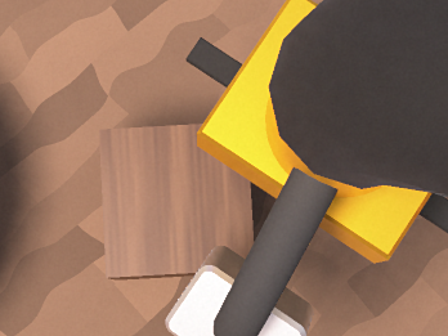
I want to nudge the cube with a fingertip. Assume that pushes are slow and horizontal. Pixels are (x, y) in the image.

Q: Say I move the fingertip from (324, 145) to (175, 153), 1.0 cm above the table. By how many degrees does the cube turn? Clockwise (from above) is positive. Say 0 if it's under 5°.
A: -50
